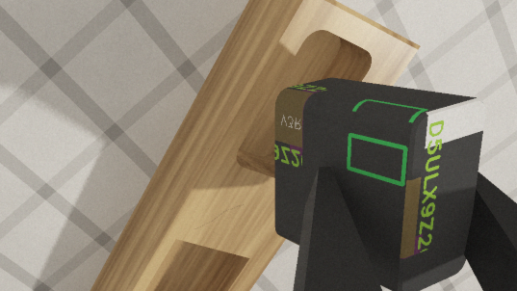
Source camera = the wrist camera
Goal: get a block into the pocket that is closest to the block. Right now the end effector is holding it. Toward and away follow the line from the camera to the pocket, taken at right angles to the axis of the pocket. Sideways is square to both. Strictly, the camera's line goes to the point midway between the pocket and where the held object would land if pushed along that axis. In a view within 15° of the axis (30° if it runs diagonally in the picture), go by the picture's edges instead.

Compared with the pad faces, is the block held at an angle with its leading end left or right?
Left
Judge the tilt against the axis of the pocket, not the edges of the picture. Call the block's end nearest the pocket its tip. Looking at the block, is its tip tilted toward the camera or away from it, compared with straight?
toward
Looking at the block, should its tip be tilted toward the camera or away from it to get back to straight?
away
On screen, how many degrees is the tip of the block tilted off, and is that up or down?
19°, down
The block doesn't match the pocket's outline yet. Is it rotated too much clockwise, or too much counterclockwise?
It's rotated too much counterclockwise.
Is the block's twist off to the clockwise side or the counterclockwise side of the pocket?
counterclockwise
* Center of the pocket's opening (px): [302, 110]
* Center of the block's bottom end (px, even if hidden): [306, 158]
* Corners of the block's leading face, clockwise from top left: [275, 91], [338, 77], [332, 216], [275, 236]
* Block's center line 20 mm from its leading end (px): [371, 179]
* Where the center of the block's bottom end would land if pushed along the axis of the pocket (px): [283, 137]
